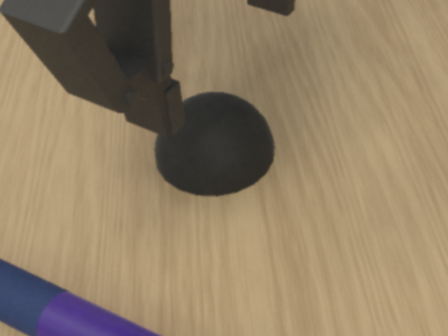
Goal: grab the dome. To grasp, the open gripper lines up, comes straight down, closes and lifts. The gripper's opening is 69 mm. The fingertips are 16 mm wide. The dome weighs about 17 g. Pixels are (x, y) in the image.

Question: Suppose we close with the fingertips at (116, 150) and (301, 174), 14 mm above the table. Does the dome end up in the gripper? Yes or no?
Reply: No
